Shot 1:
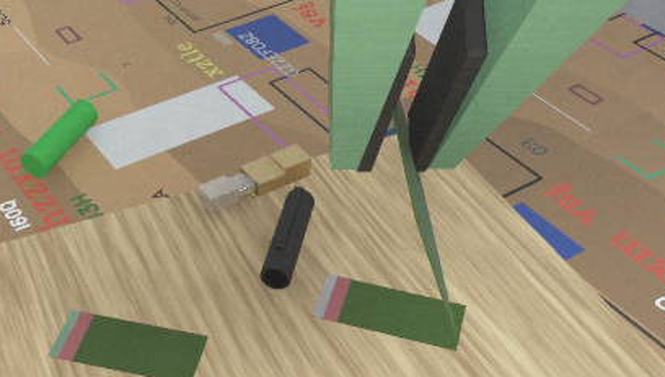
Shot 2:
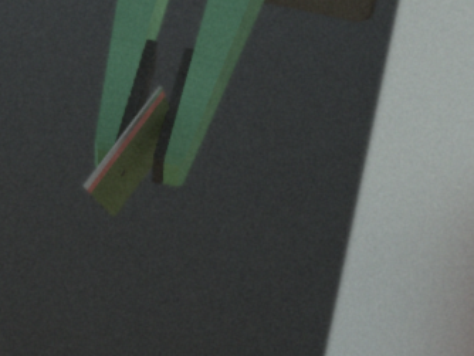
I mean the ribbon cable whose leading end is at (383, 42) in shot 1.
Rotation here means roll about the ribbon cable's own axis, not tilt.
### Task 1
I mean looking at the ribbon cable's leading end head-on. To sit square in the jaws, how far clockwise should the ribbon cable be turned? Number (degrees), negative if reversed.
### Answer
-24
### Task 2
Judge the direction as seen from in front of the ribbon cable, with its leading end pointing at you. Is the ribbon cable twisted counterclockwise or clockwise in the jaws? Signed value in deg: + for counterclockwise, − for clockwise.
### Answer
-24
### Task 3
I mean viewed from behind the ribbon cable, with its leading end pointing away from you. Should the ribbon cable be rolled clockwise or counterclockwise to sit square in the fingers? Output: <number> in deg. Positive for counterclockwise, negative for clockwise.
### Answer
-24
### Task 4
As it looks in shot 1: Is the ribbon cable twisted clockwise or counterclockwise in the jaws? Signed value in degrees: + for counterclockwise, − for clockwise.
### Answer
24
